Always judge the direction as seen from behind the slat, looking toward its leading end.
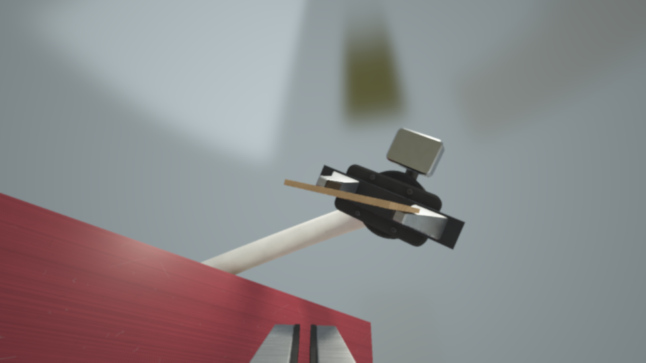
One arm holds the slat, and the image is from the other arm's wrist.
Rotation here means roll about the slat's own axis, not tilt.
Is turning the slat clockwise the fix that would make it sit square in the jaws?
No
